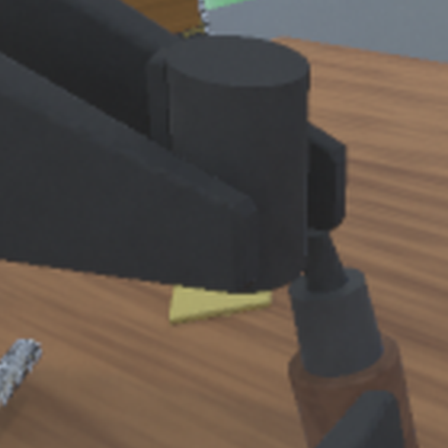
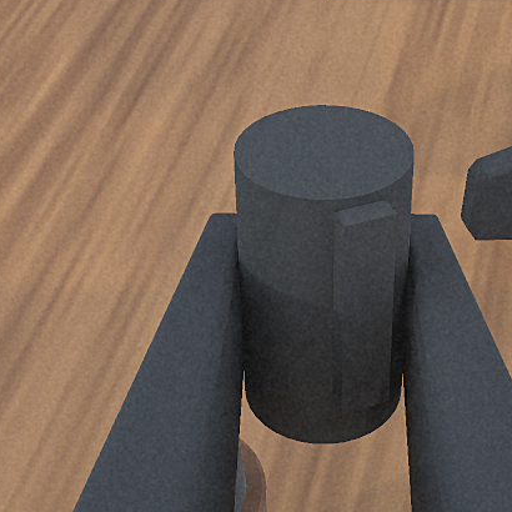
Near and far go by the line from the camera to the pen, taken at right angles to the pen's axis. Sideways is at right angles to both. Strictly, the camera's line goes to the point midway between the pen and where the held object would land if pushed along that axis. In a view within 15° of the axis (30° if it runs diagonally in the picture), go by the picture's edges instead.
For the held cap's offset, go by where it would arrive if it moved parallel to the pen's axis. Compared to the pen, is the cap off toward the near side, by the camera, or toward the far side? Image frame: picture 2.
Toward the near side, 2.1 mm.

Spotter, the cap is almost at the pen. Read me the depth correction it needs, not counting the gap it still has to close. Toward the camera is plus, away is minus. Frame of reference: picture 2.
-2.1 mm

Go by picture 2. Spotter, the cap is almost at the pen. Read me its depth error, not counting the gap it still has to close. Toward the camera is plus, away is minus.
+2.1 mm

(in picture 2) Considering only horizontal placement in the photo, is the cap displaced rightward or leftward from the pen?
It's displaced rightward.

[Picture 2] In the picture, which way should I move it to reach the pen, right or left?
left

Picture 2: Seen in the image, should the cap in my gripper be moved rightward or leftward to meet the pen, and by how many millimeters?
Leftward, 17.7 mm

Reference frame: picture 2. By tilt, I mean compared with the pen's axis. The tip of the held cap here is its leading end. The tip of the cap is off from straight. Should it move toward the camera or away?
away

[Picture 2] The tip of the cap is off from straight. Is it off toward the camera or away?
toward
